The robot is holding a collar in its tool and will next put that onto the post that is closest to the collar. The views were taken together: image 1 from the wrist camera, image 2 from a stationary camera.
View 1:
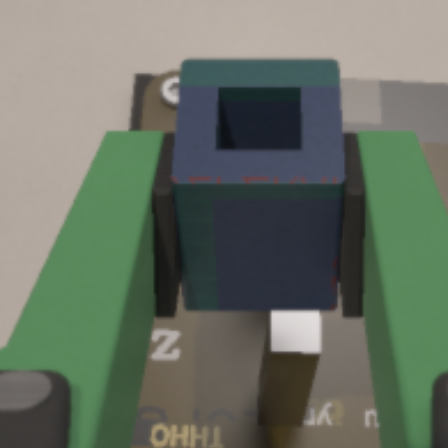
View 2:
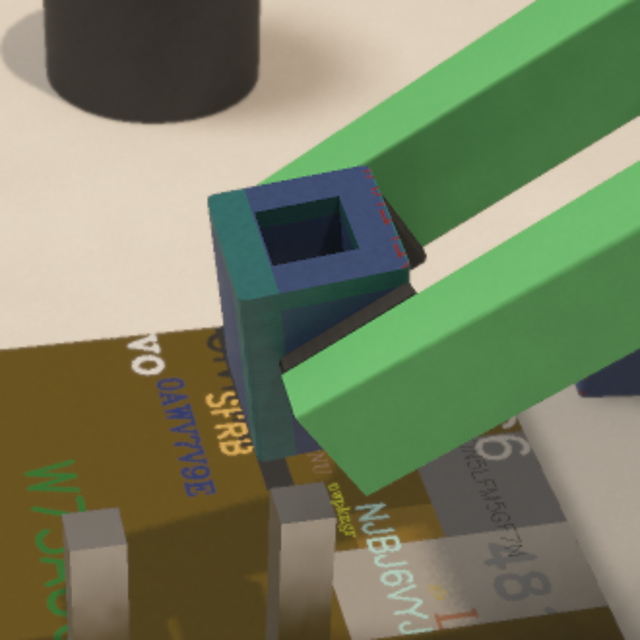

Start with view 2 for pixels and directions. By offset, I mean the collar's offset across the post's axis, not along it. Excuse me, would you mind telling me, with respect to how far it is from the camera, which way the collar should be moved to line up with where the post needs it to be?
Farther from the camera

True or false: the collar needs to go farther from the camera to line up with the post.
True

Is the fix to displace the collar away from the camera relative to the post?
Yes

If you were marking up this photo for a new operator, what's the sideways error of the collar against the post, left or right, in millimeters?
Right, 1.5 mm

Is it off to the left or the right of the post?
right

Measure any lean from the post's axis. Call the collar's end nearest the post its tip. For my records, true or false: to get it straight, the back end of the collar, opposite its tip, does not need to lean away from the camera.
False

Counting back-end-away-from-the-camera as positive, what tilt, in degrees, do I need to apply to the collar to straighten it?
6 degrees

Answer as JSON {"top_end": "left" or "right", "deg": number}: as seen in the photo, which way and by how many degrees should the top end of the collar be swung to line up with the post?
{"top_end": "right", "deg": 6}
